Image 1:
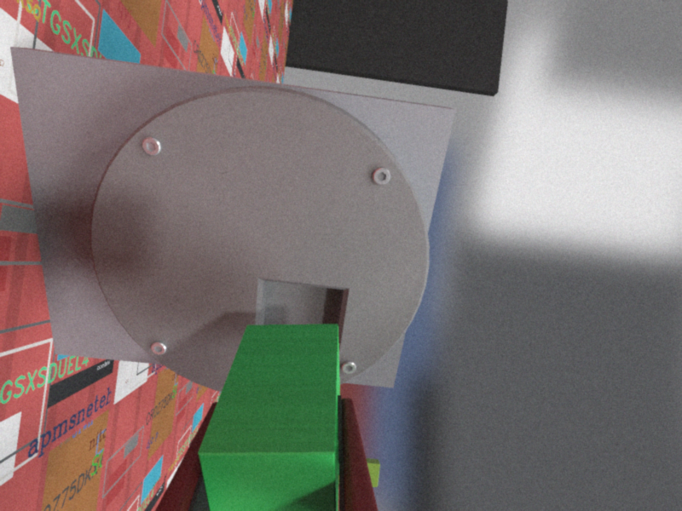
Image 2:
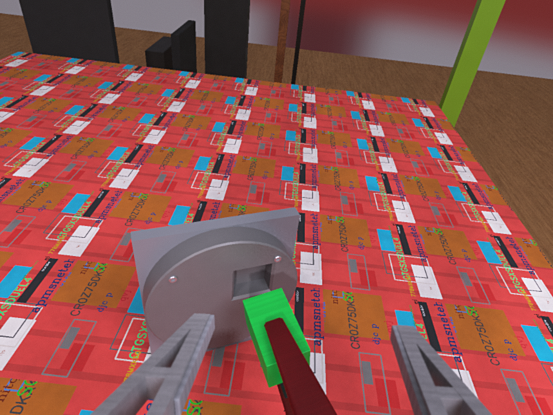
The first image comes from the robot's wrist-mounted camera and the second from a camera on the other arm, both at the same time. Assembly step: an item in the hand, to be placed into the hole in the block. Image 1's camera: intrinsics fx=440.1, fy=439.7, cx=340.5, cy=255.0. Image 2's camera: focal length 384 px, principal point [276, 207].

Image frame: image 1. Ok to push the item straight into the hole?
No. Twist the item 8.7 degrees clockwise, as seen from its tail end. Then push it straight in.
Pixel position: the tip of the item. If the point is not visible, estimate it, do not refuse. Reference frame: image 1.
[295, 361]
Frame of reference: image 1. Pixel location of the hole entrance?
[299, 322]
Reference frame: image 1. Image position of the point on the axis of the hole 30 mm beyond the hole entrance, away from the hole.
[293, 366]
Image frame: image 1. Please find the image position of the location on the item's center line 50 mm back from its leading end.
[275, 478]
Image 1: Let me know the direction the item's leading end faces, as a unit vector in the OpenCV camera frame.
[0.01, -0.39, 0.92]
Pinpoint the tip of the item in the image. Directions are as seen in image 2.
[263, 305]
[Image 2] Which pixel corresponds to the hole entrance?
[253, 281]
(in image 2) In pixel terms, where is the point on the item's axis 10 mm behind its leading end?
[267, 315]
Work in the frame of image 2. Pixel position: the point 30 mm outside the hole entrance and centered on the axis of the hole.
[264, 309]
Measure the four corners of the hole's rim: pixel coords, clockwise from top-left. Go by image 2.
[235, 272], [273, 264], [269, 290], [233, 298]
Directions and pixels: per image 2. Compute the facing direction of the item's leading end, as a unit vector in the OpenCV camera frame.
[-0.34, -0.61, 0.72]
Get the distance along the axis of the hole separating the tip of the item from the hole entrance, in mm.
26.6 mm
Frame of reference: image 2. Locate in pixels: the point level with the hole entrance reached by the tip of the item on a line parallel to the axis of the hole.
[253, 281]
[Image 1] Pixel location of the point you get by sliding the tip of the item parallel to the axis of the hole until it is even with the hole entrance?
[300, 322]
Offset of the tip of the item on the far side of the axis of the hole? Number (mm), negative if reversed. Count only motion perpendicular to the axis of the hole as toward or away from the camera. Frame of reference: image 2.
-0.4
